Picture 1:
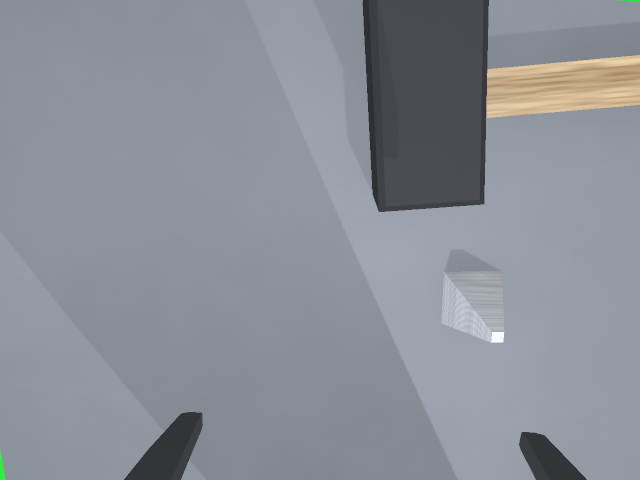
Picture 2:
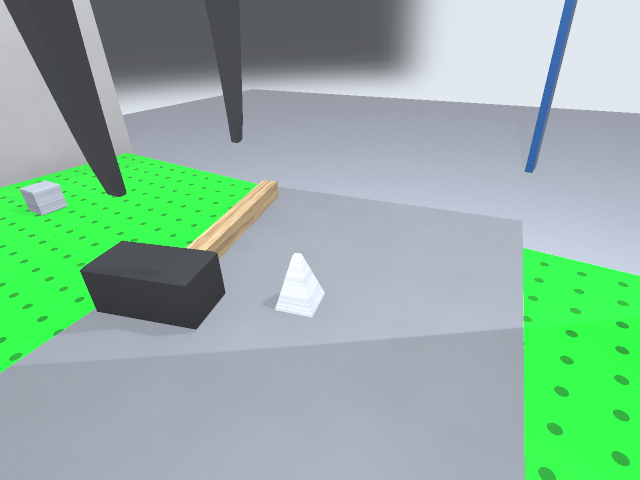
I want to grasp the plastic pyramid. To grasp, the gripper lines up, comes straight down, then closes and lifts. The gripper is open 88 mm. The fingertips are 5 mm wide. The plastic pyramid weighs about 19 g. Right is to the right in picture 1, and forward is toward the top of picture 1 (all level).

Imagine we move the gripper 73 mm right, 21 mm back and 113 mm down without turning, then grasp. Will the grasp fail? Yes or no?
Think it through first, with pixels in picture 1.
Open fingertips: [404, 310] and [572, 319]
Their height above the table: 30 mm
Way in: clear.
The fingers overlap it by 17 mm from their tips.
Width at the pads: 15 mm
Once gripped, the pads press on it about 15° from head-on.
Weight: about 19 g
Center of mass: [478, 308], 4 mm horizontally from the middle of where it's gripped
The pads can hold that.
Answer: No

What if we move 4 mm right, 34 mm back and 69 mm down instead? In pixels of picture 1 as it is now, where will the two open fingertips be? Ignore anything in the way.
[262, 377] and [459, 388]

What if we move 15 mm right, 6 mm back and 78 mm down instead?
[286, 312] and [484, 323]
